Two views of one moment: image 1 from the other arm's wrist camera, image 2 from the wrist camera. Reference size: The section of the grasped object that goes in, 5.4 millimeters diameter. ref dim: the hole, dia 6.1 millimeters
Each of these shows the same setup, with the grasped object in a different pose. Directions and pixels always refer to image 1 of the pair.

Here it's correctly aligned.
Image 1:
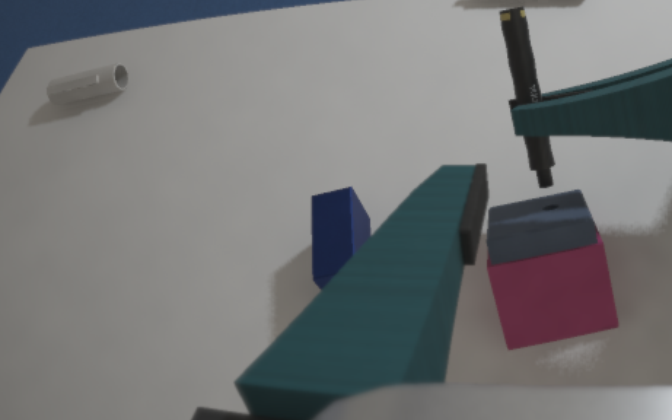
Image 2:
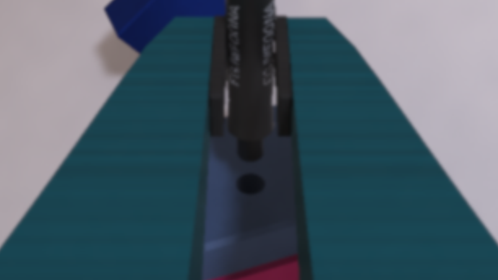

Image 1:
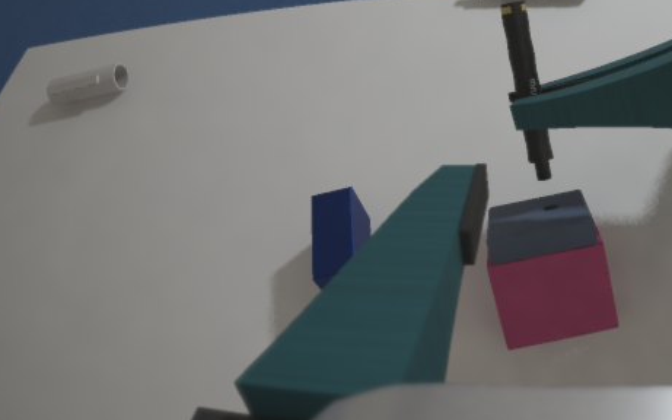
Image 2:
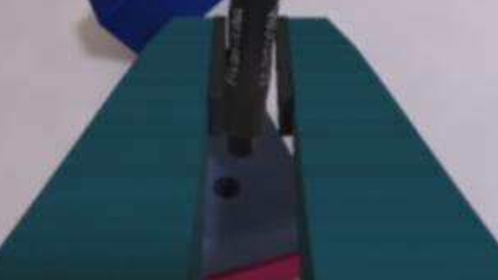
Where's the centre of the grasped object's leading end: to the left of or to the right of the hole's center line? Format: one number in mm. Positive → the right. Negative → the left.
0
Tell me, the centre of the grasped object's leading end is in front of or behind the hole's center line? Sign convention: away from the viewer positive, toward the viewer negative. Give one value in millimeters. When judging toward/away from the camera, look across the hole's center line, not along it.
+3
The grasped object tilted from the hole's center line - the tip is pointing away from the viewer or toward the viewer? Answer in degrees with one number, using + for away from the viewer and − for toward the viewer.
-1
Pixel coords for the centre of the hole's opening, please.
[550, 207]
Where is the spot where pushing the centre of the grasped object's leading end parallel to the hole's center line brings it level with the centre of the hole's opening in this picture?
[550, 205]

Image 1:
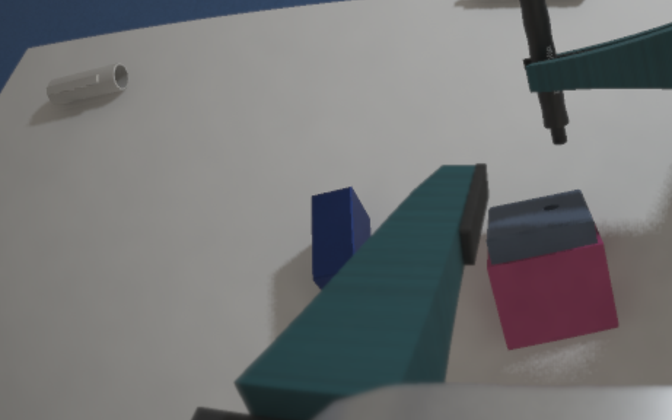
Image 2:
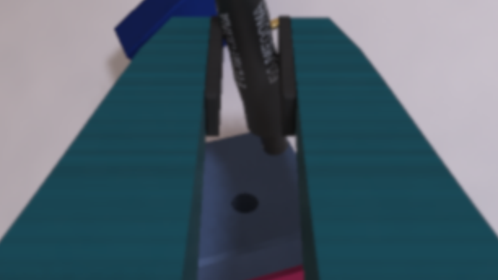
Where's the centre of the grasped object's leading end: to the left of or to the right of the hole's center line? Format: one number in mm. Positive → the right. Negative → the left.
+8
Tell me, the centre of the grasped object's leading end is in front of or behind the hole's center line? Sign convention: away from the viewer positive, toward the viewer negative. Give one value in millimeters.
+4
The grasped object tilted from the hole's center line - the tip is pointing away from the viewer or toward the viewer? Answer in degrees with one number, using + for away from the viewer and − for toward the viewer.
+12
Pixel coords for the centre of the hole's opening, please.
[550, 207]
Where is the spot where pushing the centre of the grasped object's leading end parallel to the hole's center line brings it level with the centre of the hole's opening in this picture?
[571, 200]

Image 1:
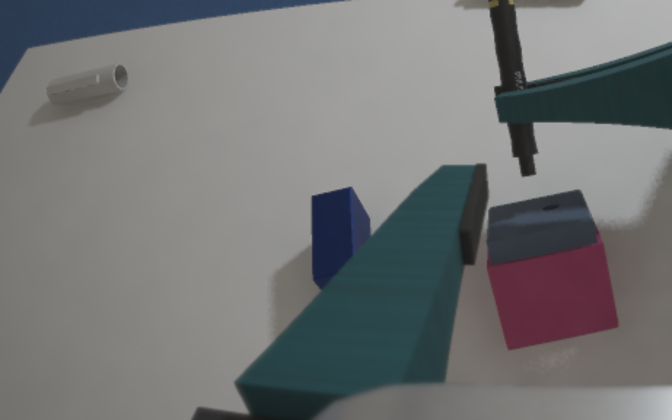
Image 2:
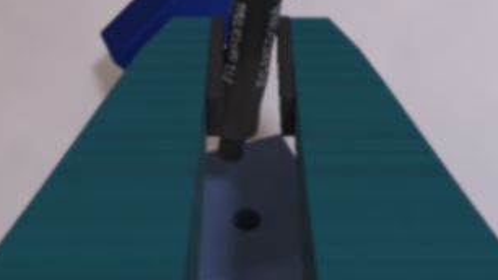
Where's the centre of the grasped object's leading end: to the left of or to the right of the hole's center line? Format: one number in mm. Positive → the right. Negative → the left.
-5
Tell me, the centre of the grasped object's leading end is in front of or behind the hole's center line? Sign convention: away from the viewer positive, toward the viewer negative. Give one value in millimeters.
-1
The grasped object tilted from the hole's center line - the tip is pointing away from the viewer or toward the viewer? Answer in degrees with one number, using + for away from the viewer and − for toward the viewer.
-8
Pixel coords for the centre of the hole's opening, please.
[550, 207]
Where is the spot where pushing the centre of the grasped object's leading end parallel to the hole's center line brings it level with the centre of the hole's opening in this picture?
[536, 211]

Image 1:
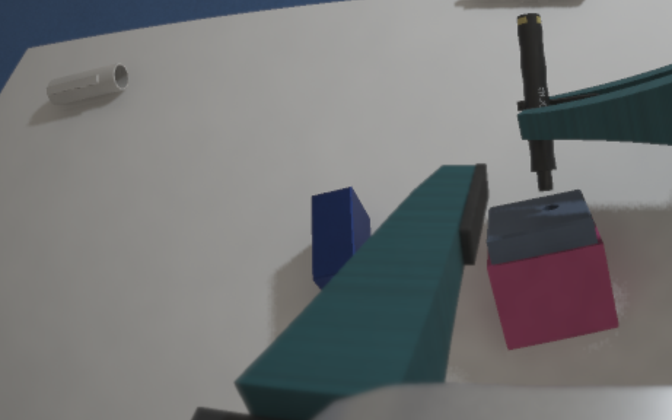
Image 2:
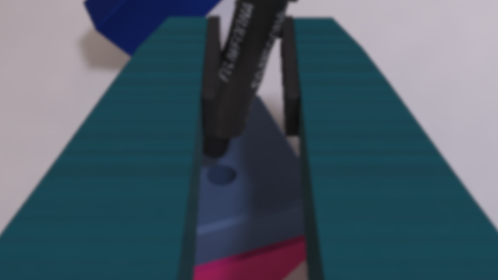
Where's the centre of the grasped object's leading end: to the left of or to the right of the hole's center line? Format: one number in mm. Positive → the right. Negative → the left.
0
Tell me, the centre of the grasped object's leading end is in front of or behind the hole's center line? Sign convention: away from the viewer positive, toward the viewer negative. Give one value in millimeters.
-2
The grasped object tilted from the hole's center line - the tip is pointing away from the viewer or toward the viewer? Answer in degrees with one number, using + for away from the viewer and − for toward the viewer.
-15
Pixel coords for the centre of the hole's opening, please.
[550, 207]
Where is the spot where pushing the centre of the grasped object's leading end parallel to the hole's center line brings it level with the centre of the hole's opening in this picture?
[549, 209]
